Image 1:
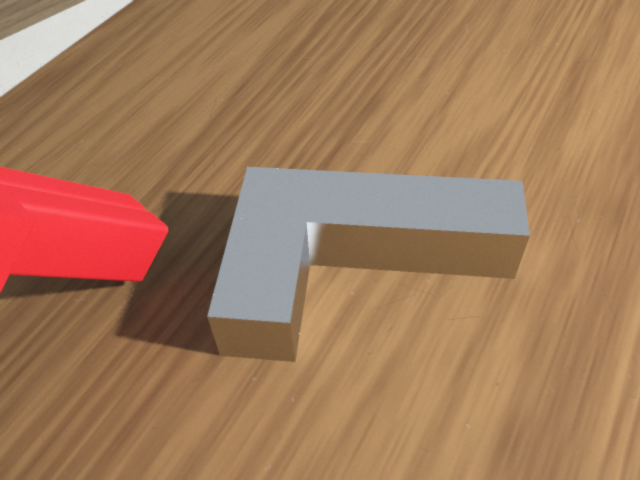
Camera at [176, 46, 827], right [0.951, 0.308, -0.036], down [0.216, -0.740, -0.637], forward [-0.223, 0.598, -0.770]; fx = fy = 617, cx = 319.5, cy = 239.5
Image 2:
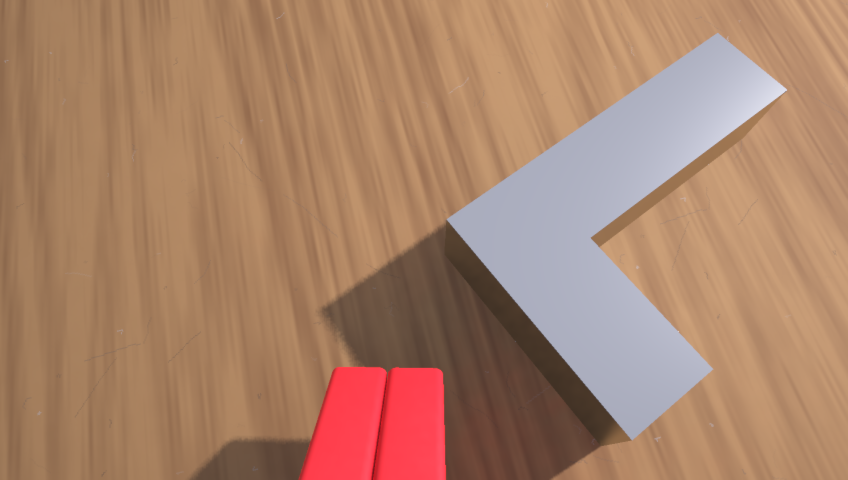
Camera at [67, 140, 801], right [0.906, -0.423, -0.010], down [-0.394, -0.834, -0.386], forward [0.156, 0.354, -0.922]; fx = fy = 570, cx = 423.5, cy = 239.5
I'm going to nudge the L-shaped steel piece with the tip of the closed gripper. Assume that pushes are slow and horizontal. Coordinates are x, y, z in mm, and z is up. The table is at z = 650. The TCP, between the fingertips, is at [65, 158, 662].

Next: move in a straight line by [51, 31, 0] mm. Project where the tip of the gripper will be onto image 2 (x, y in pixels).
[516, 216]

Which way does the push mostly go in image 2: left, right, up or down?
up

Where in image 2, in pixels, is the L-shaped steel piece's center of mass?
[607, 218]

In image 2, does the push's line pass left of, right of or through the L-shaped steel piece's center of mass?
Left of it

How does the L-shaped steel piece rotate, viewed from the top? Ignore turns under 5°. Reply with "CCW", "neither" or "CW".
CW

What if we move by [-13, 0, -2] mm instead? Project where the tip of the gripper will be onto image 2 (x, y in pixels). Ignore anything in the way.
[337, 433]

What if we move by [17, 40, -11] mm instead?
[388, 253]

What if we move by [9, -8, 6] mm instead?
[437, 422]
